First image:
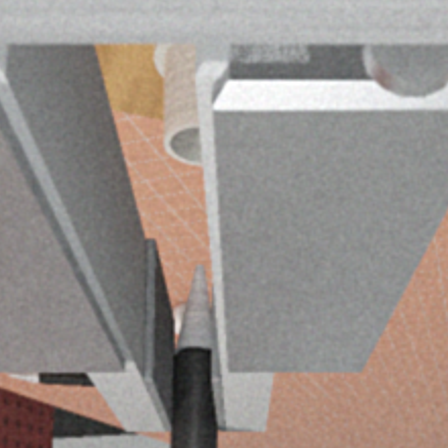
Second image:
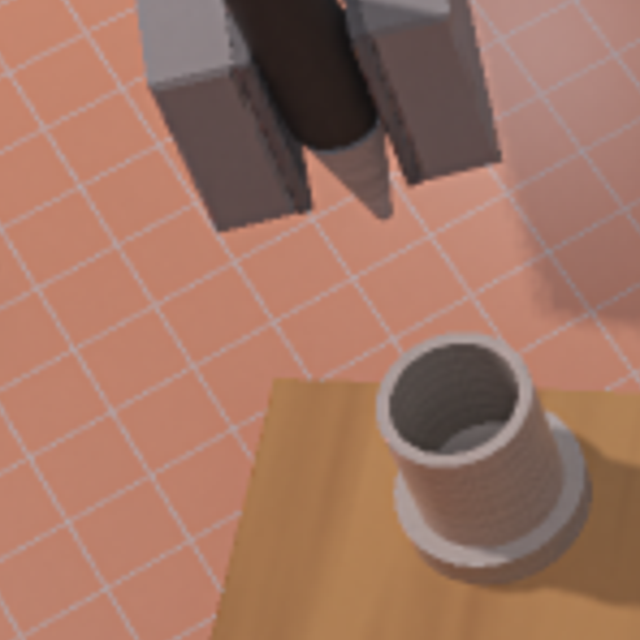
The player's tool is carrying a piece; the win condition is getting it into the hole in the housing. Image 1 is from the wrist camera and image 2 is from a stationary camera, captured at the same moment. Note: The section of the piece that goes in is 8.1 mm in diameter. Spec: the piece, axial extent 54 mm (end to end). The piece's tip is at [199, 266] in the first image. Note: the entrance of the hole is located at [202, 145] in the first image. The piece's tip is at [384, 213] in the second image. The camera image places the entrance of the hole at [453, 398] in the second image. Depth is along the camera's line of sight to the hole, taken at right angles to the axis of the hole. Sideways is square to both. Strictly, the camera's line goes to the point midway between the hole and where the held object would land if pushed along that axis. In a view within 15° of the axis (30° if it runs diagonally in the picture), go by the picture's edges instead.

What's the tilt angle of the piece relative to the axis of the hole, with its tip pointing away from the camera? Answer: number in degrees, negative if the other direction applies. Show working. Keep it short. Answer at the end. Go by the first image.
If it were straight, the piece would be seen about 68° from end-on
It's seen about 68° from end-on
Its tail end leans 68 - 68 = 0°
Answer: 0
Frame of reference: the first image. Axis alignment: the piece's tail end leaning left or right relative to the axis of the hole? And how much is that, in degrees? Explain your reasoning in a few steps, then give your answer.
Tip at [199, 266]
30 mm back along its center line: [194, 426]
If it were straight, that would be at [199, 426]
The difference has a component of 4.6 px left
At about 5.54 px/mm, that's 4.6 / 5.54 = 0.8 mm
Its tail end leans asin(0.8 / 30) = 2° that way, so its tip points right
Answer: Left, 2 degrees
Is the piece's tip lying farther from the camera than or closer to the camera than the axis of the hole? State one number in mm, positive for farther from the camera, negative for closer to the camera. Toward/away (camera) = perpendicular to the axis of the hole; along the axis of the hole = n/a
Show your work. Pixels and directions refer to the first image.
The first image: tip at [199, 266], hole at [202, 145]
The second image: tip at [384, 213], hole at [453, 398]
Let g be the gap along the axis, d the offset away from the first image's camera, and s the offset to the right in the first image
s ≈ -0.3 mm
In the first image it looks 20.3 mm out along the axis: 0.86 g + 0.51 d = 20.3
In the second image it looks 18.2 mm out along the axis: 0.53 g - 0.82 d - 0.19 s = 18.2
Solving: g = 26.5 mm, d = -5.0 mm
Answer: -5.0
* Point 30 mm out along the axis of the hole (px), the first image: [201, 294]
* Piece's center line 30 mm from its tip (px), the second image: [295, 27]
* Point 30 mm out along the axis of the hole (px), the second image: [384, 237]
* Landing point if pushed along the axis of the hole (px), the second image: [445, 355]
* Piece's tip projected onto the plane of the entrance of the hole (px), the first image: [200, 130]
